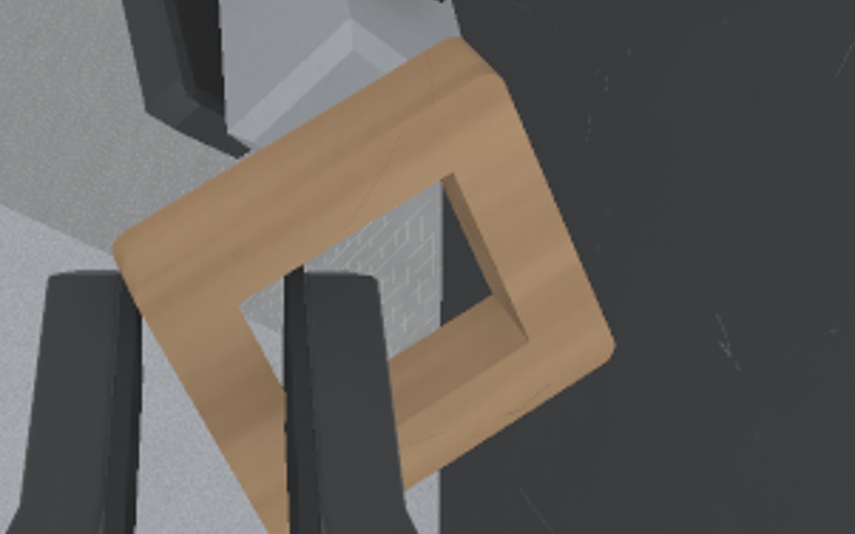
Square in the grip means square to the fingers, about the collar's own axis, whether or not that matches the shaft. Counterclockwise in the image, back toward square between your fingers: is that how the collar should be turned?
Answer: No

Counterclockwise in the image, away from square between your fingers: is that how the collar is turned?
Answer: Yes

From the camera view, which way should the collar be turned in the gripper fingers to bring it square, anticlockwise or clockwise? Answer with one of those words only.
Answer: clockwise

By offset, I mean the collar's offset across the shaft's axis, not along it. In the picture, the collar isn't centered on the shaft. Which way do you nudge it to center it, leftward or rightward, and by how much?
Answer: Rightward, 1.4 mm

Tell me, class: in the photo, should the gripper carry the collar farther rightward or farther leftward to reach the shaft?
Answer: It should carry it farther rightward.

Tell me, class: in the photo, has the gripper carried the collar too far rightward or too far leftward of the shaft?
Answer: It has carried it too far leftward.

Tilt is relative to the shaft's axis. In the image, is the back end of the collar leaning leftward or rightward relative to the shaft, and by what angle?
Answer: Rightward, 18.3°

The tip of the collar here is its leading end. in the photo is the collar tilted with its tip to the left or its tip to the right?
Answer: left

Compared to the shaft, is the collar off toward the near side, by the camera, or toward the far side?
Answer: Toward the far side, 1.3 mm.

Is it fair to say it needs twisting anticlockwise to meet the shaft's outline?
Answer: Yes

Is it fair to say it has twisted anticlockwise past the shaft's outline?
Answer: No

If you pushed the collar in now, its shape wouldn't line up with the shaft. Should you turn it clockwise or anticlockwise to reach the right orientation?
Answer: Turn it anticlockwise.

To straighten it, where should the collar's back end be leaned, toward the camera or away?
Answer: It should be leaned away from the camera.
